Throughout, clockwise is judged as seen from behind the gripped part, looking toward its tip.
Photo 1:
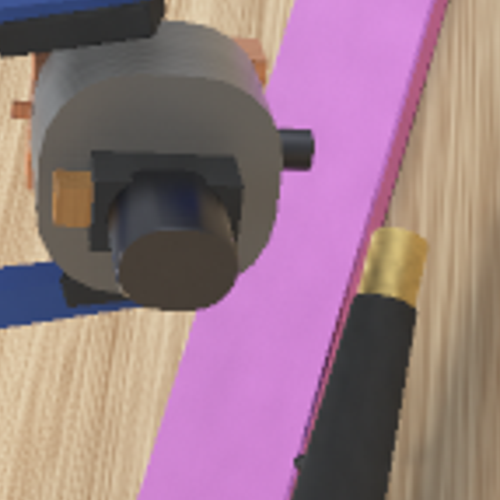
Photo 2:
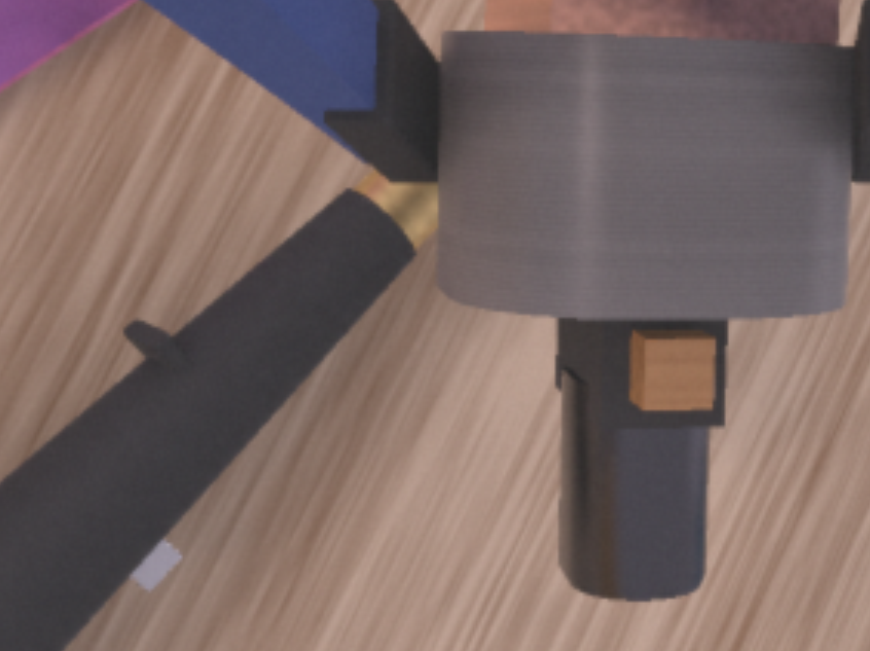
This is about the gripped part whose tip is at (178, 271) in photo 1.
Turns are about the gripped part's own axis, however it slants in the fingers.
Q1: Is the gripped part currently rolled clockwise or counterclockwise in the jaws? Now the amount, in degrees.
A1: Counterclockwise, 17°
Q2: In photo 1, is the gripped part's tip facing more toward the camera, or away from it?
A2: Toward
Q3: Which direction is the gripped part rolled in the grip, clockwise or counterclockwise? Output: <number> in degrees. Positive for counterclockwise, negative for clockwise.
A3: +17
